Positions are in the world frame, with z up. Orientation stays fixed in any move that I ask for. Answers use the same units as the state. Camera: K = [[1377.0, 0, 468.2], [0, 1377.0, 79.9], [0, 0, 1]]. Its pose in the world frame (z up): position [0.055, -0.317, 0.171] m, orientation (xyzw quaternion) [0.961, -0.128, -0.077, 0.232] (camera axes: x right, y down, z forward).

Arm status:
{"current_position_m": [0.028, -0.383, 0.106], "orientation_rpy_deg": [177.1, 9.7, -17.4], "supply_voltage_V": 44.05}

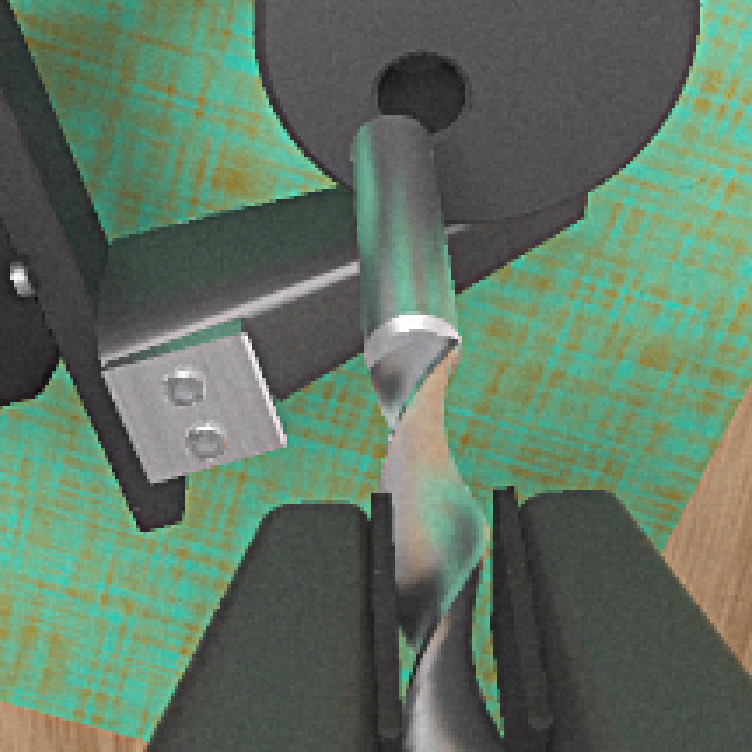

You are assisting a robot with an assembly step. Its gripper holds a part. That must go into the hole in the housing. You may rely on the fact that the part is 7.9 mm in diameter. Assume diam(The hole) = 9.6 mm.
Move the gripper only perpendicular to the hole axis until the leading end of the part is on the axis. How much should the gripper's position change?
[0.003, -0.001, -0.001]
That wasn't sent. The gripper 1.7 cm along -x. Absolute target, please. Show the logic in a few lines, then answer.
Now at [0.028, -0.383, 0.106]
Move by [-0.017, 0.000, 0.000]
x: 0.028 - 0.017 = 0.011
y: -0.383 + 0.000 = -0.383
z: 0.106 + 0.000 = 0.106
Final answer: [0.011, -0.383, 0.106]
